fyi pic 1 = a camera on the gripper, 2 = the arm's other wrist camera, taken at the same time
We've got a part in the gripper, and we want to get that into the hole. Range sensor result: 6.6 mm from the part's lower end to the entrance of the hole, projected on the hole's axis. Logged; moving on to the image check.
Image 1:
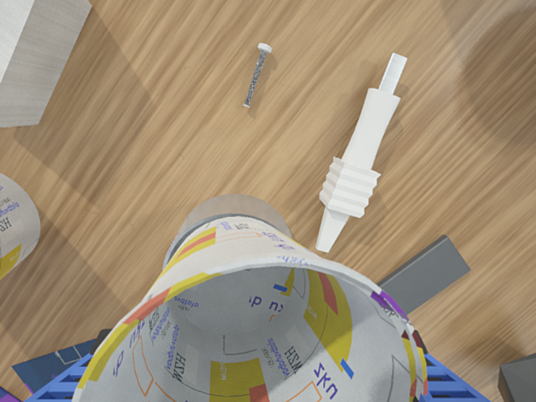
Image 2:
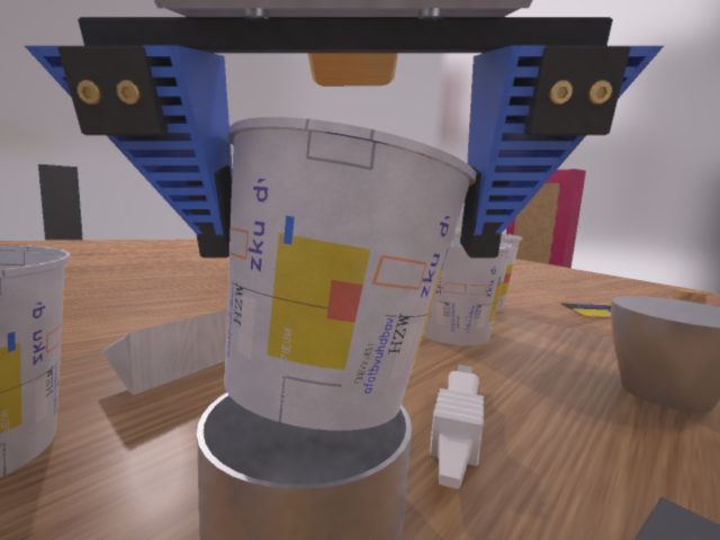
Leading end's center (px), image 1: (235, 278)
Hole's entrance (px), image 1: (233, 278)
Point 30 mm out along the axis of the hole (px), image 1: (229, 327)
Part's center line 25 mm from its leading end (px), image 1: (242, 311)
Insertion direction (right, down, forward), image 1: [-0.07, -0.29, 0.96]
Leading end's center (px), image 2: (314, 388)
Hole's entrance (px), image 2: (308, 416)
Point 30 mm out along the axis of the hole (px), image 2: (311, 315)
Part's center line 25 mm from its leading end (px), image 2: (329, 305)
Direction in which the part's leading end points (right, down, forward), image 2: [-0.18, 0.98, 0.07]
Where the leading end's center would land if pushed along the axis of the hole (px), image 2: (313, 409)
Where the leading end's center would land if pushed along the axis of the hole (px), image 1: (235, 269)
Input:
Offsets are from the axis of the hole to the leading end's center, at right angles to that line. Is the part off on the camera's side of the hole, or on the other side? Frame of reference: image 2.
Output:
the other side
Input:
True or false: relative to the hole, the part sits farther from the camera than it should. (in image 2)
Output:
True
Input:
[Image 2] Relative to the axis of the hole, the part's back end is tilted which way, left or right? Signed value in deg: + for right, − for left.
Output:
8
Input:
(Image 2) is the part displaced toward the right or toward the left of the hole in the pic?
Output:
toward the right
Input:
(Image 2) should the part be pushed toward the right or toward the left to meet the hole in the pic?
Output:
toward the left
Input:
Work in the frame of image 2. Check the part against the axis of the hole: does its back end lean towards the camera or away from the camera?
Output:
Away
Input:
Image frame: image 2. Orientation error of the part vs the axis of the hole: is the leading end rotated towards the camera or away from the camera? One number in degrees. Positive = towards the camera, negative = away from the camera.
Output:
6
